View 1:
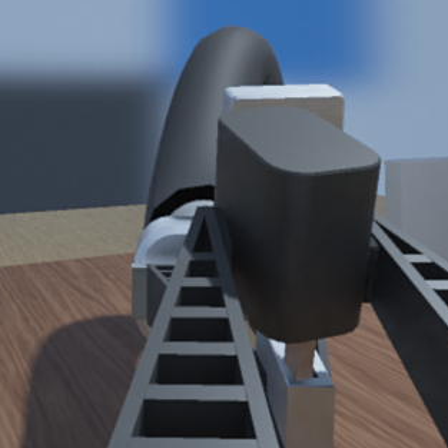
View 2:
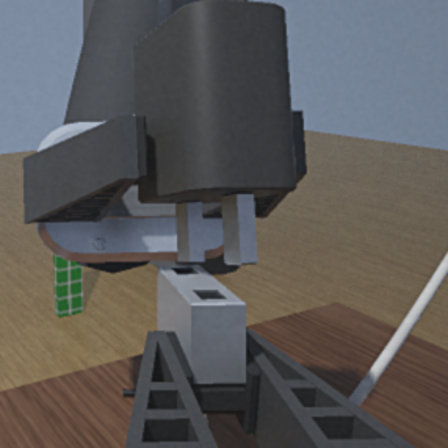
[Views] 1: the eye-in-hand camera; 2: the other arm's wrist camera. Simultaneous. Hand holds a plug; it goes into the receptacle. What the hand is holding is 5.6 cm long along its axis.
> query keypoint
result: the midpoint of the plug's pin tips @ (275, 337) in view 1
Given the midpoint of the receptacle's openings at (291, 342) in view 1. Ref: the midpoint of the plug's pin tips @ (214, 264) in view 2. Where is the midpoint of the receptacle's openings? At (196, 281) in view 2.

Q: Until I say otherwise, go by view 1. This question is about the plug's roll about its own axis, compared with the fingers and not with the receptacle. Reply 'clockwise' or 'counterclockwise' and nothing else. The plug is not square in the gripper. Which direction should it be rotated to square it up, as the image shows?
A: clockwise
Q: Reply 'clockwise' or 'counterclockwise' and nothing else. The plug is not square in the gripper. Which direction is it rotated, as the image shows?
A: counterclockwise
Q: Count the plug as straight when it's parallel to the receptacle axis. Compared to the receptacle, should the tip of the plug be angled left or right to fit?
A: Right.
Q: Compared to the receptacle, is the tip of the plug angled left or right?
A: Left.
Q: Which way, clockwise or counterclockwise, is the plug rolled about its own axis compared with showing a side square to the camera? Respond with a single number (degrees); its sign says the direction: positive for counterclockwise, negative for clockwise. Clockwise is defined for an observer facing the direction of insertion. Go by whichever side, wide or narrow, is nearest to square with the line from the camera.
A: 31
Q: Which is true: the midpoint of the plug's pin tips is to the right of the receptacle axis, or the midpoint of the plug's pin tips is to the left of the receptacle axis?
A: left
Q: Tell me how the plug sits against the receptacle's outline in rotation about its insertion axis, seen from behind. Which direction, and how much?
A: Counterclockwise, 15 degrees
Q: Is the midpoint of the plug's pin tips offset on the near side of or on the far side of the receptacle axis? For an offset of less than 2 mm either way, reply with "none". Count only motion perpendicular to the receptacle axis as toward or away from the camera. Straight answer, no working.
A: near side
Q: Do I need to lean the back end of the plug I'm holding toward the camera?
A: No.
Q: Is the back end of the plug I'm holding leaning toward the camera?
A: Yes.
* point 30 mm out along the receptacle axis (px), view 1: (294, 231)
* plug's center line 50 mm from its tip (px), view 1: (290, 159)
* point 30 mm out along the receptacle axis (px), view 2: (195, 150)
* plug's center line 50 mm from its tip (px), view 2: (203, 56)
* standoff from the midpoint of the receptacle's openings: 3.2 mm
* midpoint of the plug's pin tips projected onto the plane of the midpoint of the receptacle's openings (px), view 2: (214, 277)
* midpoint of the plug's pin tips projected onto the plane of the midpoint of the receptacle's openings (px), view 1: (274, 349)
